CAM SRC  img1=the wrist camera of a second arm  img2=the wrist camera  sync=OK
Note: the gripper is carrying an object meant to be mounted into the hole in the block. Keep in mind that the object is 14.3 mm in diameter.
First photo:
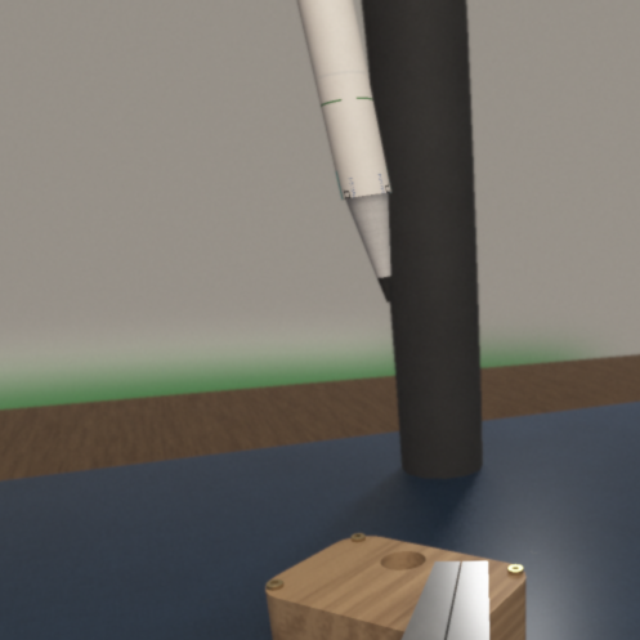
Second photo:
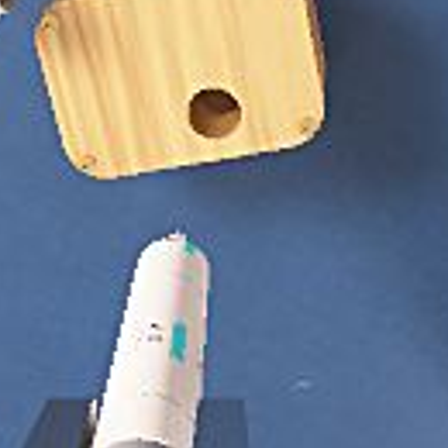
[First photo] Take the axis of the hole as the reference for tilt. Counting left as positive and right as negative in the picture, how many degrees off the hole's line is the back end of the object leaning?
8°
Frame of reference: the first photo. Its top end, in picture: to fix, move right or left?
right
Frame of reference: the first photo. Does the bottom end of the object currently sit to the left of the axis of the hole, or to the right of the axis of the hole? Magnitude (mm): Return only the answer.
1.0 mm right
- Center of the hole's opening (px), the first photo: (403, 560)
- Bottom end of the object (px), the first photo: (389, 301)
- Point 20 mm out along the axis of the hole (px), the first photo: (399, 506)
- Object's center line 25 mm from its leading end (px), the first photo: (370, 214)
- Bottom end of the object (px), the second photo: (179, 233)
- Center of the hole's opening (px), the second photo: (214, 113)
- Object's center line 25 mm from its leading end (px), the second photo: (174, 265)
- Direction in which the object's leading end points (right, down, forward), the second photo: [-0.03, -0.29, 0.96]
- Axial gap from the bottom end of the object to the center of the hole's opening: 86.6 mm
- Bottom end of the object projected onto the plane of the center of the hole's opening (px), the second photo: (214, 118)
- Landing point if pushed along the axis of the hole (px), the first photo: (406, 559)
